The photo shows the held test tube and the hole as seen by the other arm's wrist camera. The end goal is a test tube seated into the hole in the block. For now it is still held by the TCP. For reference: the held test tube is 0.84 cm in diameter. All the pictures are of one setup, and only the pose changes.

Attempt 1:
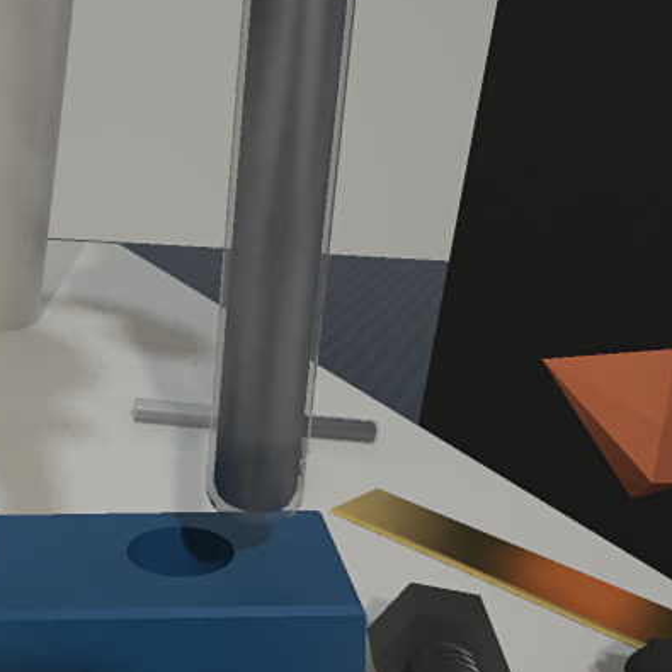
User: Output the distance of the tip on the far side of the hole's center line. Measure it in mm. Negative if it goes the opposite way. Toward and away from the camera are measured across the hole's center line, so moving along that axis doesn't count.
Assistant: -1.4
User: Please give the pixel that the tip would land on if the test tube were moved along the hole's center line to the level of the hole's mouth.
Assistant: [252, 559]

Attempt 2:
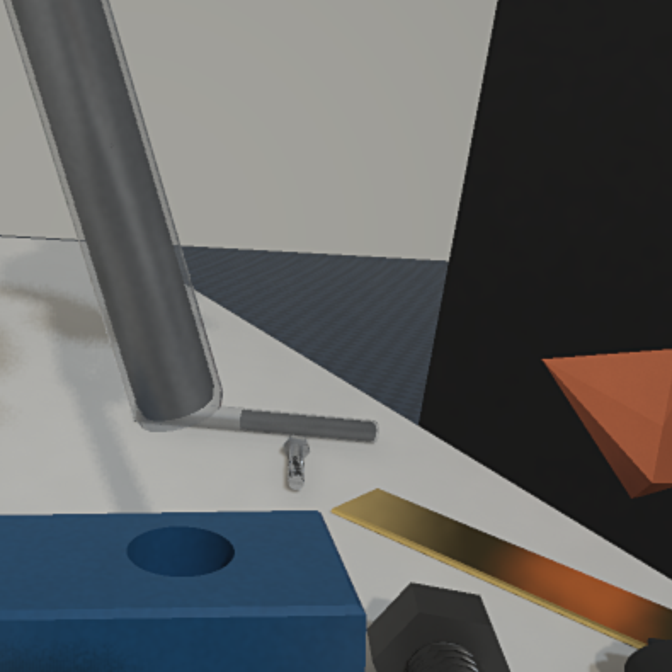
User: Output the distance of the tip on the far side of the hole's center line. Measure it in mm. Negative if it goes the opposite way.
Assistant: 2.3
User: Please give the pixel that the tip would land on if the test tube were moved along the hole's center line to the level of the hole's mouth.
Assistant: [181, 538]

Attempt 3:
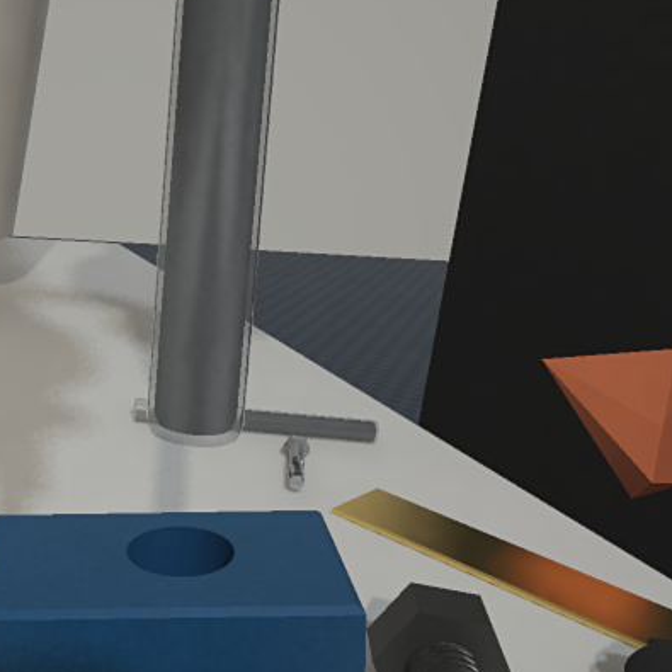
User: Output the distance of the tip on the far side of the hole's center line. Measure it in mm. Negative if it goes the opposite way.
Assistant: -0.9
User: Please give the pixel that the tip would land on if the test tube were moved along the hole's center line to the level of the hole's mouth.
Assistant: [194, 555]
